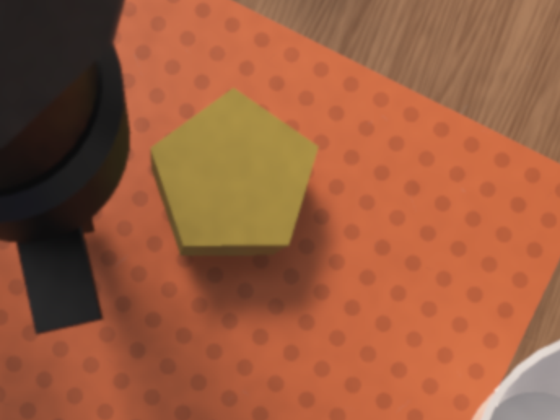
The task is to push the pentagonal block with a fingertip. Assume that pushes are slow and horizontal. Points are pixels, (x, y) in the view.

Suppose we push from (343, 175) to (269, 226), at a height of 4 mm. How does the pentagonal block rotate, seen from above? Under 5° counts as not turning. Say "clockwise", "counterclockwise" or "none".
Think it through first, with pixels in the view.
In the view, it goes mostly left.
The center of mass is at (230, 183). Projected to the push's height, it's at (226, 190).
The push's line passes below the center of mass.
Pushing left, below the center of mass, turns it clockwise.
Answer: clockwise
